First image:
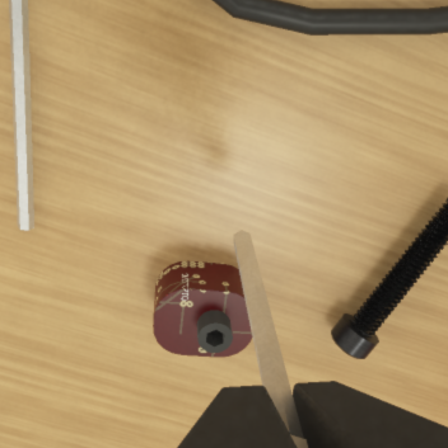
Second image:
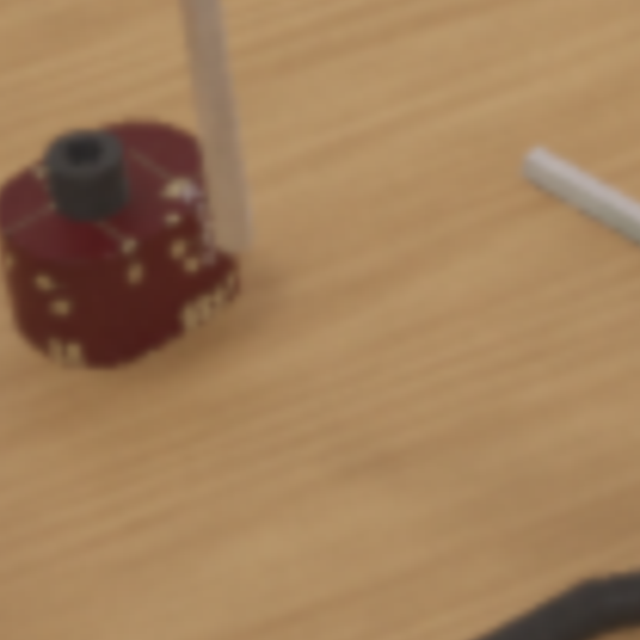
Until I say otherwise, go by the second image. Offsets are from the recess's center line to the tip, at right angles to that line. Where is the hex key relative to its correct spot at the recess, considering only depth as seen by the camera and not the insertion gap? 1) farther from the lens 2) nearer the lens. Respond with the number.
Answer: 2
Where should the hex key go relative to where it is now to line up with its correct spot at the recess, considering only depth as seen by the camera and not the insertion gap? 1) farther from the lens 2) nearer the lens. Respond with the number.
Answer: 1
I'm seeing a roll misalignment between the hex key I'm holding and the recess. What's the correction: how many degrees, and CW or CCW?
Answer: 9° CW
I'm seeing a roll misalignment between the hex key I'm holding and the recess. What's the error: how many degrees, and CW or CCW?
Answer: 9° CCW
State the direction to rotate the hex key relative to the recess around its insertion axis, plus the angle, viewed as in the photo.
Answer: clockwise, 9°
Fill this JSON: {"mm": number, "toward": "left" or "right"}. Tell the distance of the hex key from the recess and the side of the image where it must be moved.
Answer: {"mm": 14.8, "toward": "left"}
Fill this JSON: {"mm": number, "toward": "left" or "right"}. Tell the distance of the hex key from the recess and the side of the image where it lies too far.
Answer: {"mm": 14.8, "toward": "right"}
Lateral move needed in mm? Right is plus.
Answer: -14.8 mm
